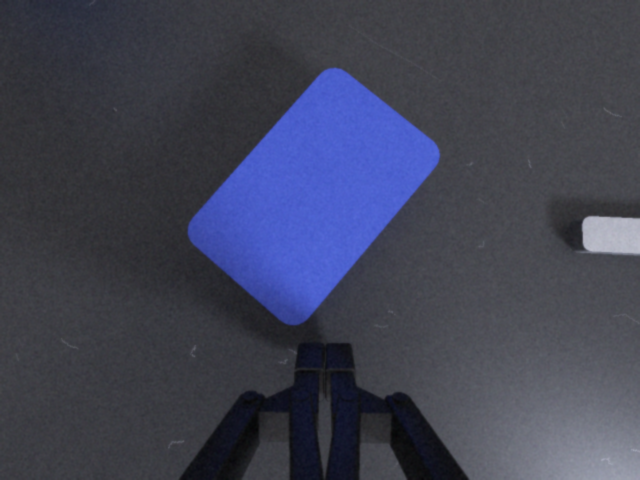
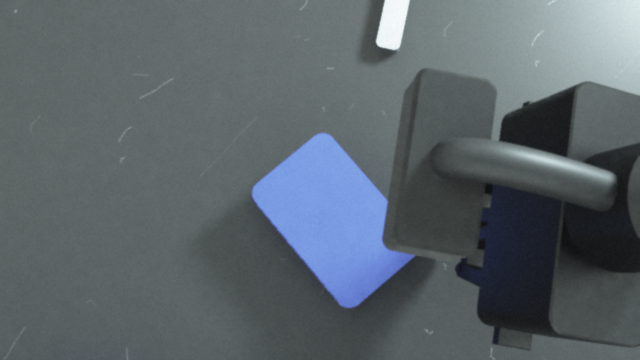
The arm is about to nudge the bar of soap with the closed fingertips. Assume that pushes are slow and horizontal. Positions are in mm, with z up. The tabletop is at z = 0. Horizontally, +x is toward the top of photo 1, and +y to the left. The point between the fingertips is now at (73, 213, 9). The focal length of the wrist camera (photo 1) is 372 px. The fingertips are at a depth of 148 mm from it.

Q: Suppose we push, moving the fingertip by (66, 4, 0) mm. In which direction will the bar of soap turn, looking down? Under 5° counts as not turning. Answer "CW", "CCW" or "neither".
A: CW
